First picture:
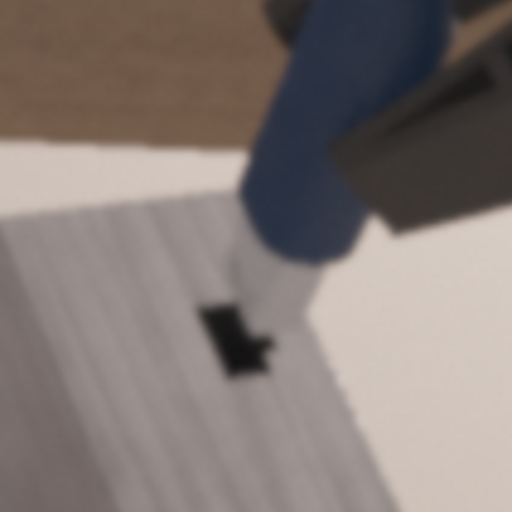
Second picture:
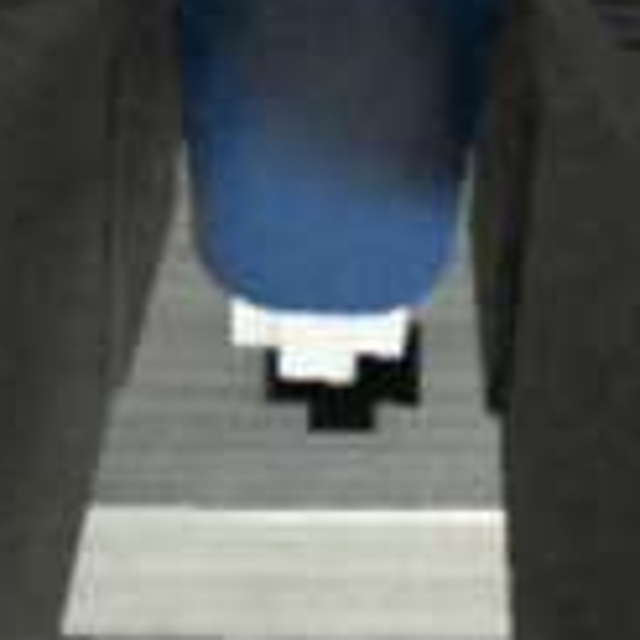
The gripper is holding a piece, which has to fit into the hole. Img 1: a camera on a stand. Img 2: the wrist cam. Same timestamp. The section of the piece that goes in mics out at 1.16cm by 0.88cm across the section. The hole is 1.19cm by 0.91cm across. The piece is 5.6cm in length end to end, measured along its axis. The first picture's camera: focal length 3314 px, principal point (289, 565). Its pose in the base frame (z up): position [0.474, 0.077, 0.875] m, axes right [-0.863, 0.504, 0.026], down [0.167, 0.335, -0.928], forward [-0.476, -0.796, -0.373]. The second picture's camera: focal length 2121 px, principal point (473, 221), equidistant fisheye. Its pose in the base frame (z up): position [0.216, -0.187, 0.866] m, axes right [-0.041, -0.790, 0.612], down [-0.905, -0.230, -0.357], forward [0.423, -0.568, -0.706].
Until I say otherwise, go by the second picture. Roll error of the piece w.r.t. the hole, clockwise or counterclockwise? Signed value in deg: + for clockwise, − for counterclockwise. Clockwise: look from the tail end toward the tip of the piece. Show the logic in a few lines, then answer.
Across its tip, its midline runs from (239, 301) to (401, 312)
Matched to the hole, that would run from (238, 304) to (402, 308)
So it's rolled about 3° clockwise
Answer: 3

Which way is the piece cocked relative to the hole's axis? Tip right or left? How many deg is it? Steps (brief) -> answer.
Tip at (320, 306)
30 mm back along its center line: (329, 111)
If it were straight, that would be at (309, 98)
The difference has a component of 19.8 px right
At about 17.15 px/mm, that's 19.8 / 17.15 = 1.2 mm
Its tail end leans asin(1.2 / 30) = 2° that way, so its tip points left
Answer: left, 2 deg

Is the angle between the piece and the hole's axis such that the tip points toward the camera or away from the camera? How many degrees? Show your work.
If it were straight, the piece would be seen about 24° from end-on
It's seen about 22° from end-on
Its tail end leans 24 - 22 = 2° toward the camera, so its tip points away from the camera
Answer: away, 2 deg

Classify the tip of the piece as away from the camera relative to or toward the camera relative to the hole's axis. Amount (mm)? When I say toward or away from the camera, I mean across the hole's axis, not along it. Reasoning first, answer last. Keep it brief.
The second picture: tip at (320, 306), hole at (342, 363)
The first picture: tip at (259, 298), hole at (233, 340)
Let g be the gap along the axis, d the offset away from the second picture's camera, and s the offset to the right in the second picture
s ≈ -1.4 mm
In the second picture it looks 4.1 mm out along the axis: 0.38 g + 0.92 d + 0.01 s = 4.1
In the first picture it looks 6.0 mm out along the axis: 0.67 g - 0.52 d + 0.53 s = 6.0
Solving: g = 10.2 mm, d = 0.2 mm
Answer: away, 0.2 mm

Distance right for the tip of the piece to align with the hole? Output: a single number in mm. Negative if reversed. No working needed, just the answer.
1.4
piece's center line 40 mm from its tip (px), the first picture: (361, 69)
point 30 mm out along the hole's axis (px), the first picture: (303, 185)
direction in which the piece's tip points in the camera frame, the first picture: [-0.30, 0.60, 0.74]
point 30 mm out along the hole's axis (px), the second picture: (336, 181)
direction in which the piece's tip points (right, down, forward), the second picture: [-0.08, 0.42, 0.90]
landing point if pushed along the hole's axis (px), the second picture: (323, 361)
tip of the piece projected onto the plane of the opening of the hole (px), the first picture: (236, 349)
